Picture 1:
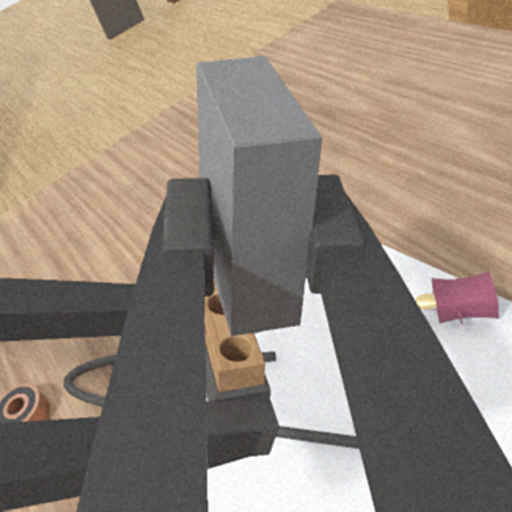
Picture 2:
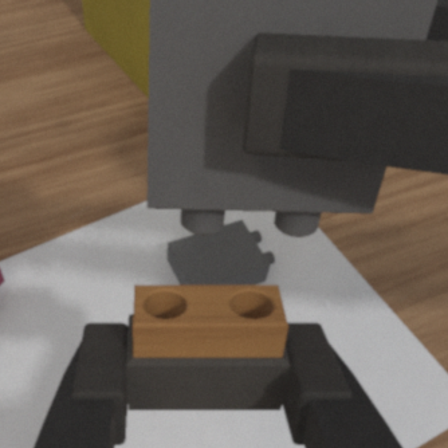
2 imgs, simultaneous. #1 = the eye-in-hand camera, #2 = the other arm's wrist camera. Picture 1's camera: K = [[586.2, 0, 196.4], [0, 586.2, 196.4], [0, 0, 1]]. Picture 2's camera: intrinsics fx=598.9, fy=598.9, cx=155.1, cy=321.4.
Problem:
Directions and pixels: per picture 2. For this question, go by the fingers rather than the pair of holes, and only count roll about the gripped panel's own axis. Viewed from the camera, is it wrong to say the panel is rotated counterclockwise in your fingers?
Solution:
No
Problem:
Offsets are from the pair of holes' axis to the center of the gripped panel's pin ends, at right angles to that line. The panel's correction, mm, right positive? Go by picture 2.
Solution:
-6.0 mm
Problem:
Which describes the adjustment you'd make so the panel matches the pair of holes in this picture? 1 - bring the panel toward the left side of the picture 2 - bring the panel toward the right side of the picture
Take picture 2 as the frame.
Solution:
1
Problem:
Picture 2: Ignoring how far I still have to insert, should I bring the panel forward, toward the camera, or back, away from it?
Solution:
I should bring it forward.
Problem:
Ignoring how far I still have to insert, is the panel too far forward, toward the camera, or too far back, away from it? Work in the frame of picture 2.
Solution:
It's too far back.
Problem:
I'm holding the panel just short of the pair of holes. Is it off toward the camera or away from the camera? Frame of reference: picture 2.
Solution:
It's off away from the camera.
